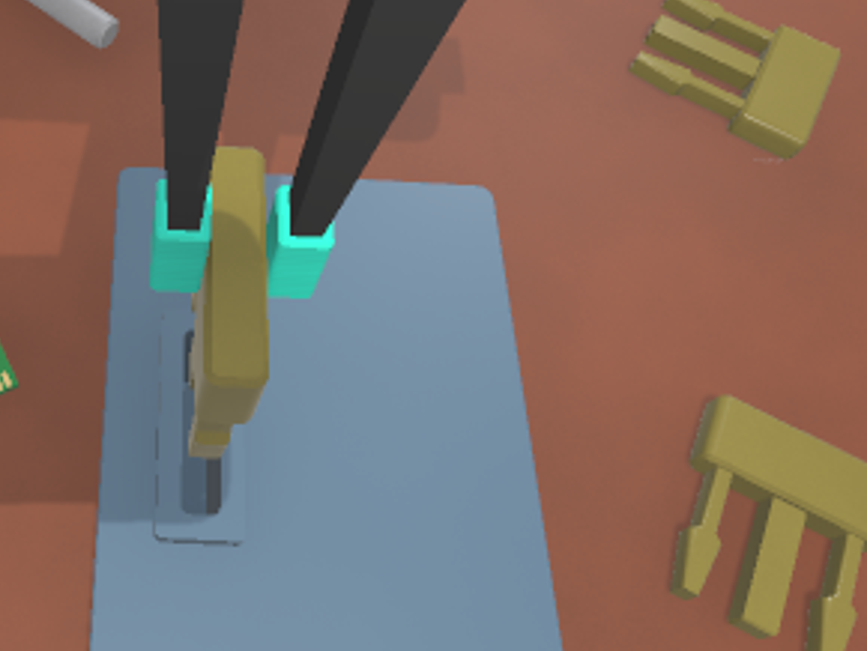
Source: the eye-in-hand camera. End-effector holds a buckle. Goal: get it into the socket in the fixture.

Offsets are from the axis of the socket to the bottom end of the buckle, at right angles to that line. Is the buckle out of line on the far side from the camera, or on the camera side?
On the far side from the camera, 4.4 mm.

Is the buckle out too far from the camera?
Yes

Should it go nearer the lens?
Yes

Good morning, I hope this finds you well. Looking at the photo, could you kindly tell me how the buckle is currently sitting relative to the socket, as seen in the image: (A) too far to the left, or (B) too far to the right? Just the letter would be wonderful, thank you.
A

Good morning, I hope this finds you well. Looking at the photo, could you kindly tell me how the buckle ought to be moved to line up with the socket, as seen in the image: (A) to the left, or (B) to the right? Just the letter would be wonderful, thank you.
B
